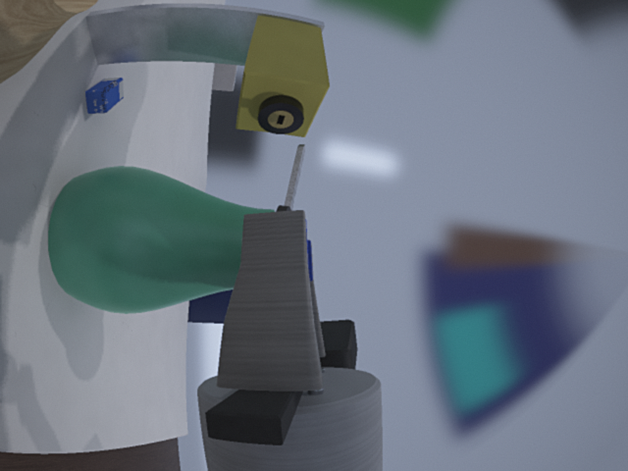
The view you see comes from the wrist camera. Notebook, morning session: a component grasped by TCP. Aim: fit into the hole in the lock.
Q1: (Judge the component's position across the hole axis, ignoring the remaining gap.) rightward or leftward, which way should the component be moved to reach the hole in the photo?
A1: leftward
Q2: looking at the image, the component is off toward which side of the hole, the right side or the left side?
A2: the right side
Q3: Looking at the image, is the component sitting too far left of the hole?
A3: No
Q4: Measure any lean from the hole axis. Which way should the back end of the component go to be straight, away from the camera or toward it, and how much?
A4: Toward the camera, 2 degrees.
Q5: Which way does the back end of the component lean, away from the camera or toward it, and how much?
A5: Away from the camera, 2 degrees.
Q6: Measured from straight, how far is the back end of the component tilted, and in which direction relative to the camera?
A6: 2°, away from the camera
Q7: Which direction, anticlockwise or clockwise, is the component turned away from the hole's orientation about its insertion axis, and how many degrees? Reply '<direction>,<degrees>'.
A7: anticlockwise,21
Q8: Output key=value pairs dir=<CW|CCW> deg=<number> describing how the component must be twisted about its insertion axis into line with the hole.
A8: dir=CW deg=21
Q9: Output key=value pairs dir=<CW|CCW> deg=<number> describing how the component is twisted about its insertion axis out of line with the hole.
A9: dir=CCW deg=21
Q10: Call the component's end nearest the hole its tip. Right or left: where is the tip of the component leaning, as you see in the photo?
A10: right
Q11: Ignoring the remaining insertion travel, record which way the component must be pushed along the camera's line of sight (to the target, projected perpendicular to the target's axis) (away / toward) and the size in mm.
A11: Toward, 4.2 mm
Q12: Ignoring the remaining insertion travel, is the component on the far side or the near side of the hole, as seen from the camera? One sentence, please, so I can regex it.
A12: It is on the far side.
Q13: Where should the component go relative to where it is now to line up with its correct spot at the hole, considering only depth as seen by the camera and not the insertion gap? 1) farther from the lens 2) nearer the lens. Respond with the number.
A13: 2
